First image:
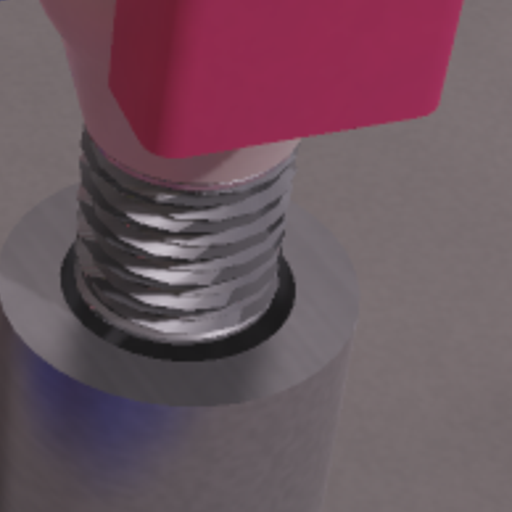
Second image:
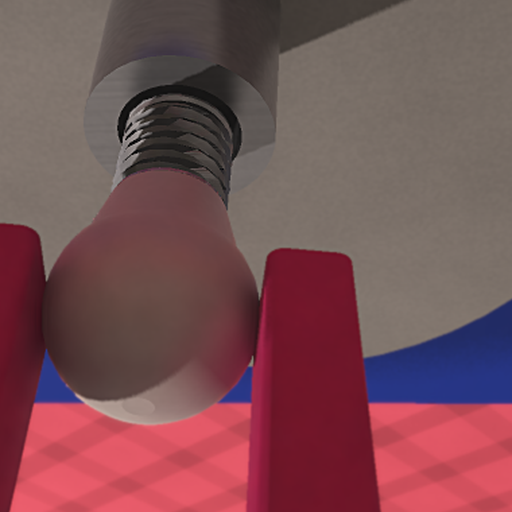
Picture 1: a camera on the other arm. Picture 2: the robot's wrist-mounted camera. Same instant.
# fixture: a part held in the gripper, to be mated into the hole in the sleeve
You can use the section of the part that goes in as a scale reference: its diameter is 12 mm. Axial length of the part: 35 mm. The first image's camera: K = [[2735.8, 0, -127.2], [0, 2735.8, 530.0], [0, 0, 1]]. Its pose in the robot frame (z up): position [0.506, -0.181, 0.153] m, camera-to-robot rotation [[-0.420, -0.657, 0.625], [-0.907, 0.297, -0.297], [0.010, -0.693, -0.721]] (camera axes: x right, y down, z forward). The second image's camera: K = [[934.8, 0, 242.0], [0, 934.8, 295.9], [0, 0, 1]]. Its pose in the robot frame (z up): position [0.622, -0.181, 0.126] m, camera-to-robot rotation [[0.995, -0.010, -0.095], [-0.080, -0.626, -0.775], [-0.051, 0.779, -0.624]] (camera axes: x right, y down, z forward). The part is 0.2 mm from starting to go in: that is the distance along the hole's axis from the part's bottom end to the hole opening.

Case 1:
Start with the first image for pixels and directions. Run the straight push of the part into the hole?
Yes. It's lined up and straight, so slide it straight in.
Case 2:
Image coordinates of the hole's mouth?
(177, 282)
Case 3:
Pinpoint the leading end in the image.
(174, 279)
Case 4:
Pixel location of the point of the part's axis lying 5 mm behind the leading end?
(181, 212)
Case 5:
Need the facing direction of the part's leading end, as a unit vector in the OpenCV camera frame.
[0.00, 0.69, 0.73]
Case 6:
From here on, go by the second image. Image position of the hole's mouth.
(179, 134)
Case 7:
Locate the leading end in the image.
(179, 134)
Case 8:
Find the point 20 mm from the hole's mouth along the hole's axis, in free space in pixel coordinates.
(160, 276)
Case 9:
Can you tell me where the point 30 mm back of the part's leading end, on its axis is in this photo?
(145, 362)
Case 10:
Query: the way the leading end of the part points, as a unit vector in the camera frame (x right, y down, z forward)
[0.06, -0.77, 0.63]
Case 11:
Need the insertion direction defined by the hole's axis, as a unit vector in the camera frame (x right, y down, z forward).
[0.05, -0.78, 0.62]
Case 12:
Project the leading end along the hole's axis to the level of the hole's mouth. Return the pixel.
(179, 133)
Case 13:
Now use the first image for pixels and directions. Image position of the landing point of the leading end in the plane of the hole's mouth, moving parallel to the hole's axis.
(173, 282)
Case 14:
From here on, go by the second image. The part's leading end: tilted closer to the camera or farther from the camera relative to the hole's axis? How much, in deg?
0 degrees
